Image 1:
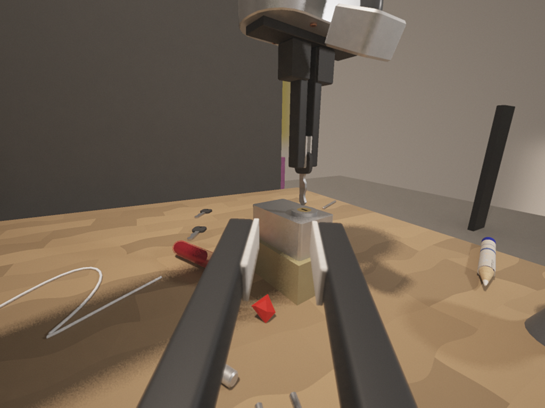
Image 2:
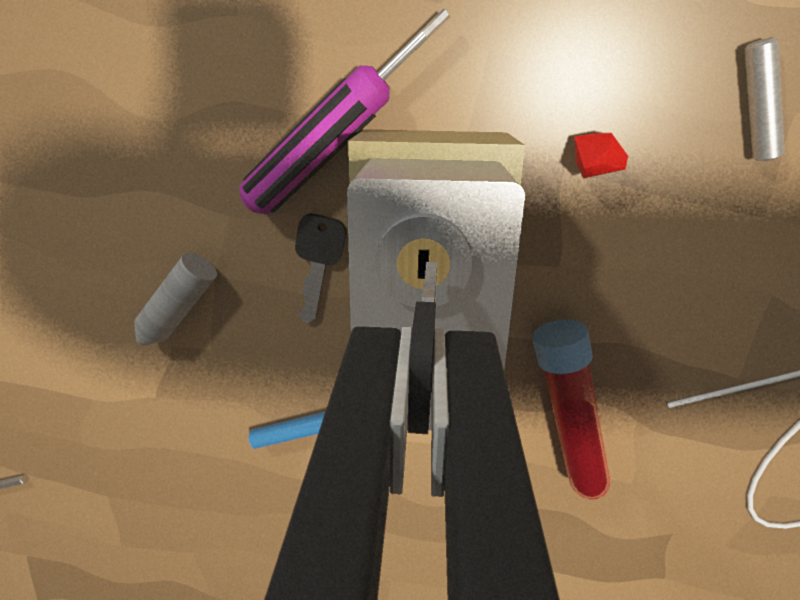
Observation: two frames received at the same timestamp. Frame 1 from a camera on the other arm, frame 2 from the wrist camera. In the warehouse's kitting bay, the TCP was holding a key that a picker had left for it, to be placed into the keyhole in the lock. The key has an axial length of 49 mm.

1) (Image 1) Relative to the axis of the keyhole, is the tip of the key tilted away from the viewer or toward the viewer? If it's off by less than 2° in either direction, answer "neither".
toward
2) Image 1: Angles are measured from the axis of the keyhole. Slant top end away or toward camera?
toward
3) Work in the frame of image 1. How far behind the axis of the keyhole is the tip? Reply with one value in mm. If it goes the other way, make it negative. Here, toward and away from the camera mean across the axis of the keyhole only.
-1.7
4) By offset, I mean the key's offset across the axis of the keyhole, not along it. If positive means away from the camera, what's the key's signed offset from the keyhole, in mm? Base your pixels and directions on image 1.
-1.7 mm
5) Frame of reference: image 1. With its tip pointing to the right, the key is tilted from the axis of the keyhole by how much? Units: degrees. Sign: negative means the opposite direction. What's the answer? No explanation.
2
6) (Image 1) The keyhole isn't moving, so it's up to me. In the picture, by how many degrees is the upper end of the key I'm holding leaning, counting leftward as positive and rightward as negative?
2°
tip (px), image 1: (303, 205)
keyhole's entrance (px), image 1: (304, 209)
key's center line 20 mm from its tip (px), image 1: (303, 184)
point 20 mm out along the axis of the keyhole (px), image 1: (305, 189)
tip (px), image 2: (431, 270)
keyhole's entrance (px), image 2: (423, 264)
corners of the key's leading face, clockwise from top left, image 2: (426, 265), (437, 266), (436, 275), (426, 274)
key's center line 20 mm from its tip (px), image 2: (427, 311)
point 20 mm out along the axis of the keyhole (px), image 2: (421, 295)
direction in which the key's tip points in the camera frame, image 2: [0.10, -0.48, 0.87]
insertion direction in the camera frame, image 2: [0.07, -0.40, 0.91]
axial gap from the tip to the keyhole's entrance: 5.1 mm
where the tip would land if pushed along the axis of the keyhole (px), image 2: (431, 263)
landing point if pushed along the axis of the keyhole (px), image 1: (302, 210)
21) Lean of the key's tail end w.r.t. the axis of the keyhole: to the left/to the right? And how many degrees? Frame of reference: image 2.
2° left
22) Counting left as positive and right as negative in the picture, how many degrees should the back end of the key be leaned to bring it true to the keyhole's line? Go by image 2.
-2°
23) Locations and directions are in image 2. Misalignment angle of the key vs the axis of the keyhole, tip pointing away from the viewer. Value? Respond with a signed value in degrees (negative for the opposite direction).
-5
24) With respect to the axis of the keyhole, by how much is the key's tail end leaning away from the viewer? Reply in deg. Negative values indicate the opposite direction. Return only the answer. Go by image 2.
5
